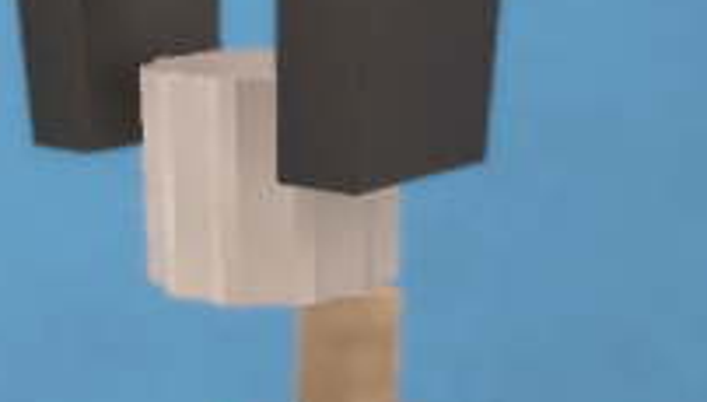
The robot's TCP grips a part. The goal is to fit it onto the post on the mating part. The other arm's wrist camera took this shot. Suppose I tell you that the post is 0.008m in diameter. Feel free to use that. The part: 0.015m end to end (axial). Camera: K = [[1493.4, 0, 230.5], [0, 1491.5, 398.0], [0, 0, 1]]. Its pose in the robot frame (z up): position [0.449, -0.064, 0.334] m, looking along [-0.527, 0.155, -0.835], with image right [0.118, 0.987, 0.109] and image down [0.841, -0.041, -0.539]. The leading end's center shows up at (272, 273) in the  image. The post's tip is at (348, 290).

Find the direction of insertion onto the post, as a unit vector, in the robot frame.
[0.68, 0.00, -0.73]

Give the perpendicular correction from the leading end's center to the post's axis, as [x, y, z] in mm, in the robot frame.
[-4.1, 7.1, -3.8]

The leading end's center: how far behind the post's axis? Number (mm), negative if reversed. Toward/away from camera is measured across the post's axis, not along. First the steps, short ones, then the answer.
Leading end at (272, 273), post at (348, 290)
Gap along the axis ≈ 2.5 mm
Pushed straight on, it lands at (272, 306)
Its miss has a component of 17.0 px toward the viewer
Scale that way ≈ 2.44 px/mm
Offset = 17.0 / 2.44 = 7.0 mm
So: -7.0

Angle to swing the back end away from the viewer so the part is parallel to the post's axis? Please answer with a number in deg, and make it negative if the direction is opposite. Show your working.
If it were straight, the part would be seen about 80° from end-on
It's seen about 75° from end-on
Its back end leans 80 - 75 = 5° toward the viewer, so its leading end points away from the viewer
So: +5

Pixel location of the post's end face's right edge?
(400, 290)

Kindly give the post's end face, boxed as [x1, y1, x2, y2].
[297, 281, 400, 299]

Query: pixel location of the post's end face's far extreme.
(347, 281)

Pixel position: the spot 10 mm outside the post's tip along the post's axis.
(351, 160)

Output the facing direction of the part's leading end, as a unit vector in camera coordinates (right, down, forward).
[0.03, 0.94, 0.33]

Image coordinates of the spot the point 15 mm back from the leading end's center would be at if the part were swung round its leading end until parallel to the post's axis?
(274, 63)

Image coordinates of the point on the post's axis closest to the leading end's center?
(349, 258)
